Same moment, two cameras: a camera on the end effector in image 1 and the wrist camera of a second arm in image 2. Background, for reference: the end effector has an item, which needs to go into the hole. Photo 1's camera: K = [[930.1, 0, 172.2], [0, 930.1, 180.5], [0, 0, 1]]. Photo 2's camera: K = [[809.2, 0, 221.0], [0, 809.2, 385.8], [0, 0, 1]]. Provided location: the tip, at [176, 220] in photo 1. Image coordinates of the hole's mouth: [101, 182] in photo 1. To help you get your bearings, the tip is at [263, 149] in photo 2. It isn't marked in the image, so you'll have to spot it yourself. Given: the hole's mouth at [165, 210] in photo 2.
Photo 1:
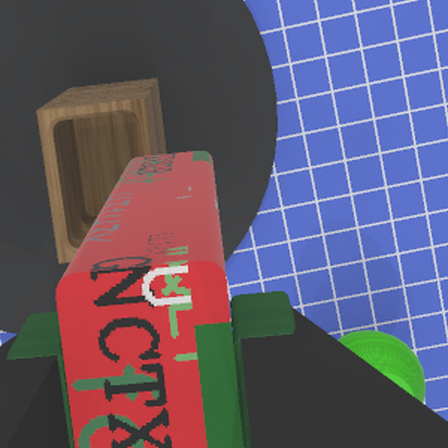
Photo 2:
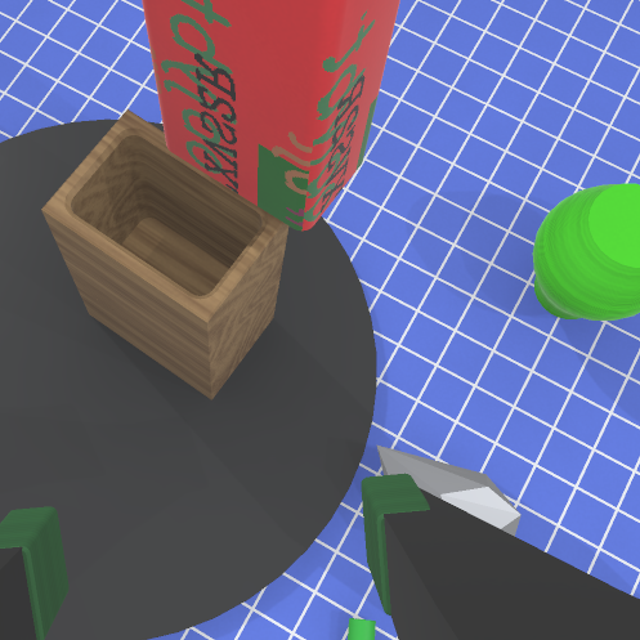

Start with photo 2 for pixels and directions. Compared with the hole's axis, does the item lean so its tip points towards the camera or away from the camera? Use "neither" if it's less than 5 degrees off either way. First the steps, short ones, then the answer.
If it were straight, the item would be seen about 32° from end-on
It's seen about 34° from end-on
Its back end leans 34 - 32 = 2° away from the camera, so its tip points towards the camera
Answer: neither
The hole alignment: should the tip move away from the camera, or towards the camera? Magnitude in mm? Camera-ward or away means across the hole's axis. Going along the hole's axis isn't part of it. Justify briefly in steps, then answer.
Photo 2: tip at [263, 149], hole at [165, 210]
Photo 1: tip at [176, 220], hole at [101, 182]
Let g be the gap along the axis, d the offset away from photo 2's camera, and s the offset to the right in photo 2
s ≈ 19.1 mm
In photo 2 it looks 8.7 mm out along the axis: 0.47 g + 0.88 d - 0.11 s = 8.7
In photo 1 it looks -0.9 mm out along the axis: 0.23 g - 0.93 d + 0.28 s = -0.9
Solving: g = 7.1 mm, d = 8.5 mm
Answer: towards, 8.5 mm
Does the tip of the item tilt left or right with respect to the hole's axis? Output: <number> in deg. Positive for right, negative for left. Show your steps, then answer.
Tip at [263, 149]
30 mm back along its center line: [266, 36]
If it were straight, that would be at [273, 42]
The difference has a component of 6.0 px left
At about 6.52 px/mm, that's 6.0 / 6.52 = 0.9 mm
Its back end leans asin(0.9 / 30) = 2° that way, so its tip points right
Answer: +2
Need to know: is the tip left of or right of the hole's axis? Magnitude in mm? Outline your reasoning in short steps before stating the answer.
Tip at [263, 149], hole at [165, 210]
Gap along the axis ≈ 7.2 mm
Pushed straight in, it lands at [262, 169]
Its miss has a component of 97.3 px right
Scale that way ≈ 5.1 px/mm
Offset = 97.3 / 5.1 = 19.1 mm
Answer: right, 19.1 mm
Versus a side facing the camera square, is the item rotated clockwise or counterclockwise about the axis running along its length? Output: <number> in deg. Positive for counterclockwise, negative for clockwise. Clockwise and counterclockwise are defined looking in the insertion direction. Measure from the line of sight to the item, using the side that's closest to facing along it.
-34
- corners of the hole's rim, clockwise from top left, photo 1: [50, 121], [134, 112], [150, 242], [68, 251]
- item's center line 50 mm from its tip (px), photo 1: [169, 269]
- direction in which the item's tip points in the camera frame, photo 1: [0.03, -0.15, 0.99]
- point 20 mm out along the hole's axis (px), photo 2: [157, 155]
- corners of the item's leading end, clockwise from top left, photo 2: [225, 69], [369, 154], [305, 236], [160, 145]
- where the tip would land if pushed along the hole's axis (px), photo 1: [177, 213]
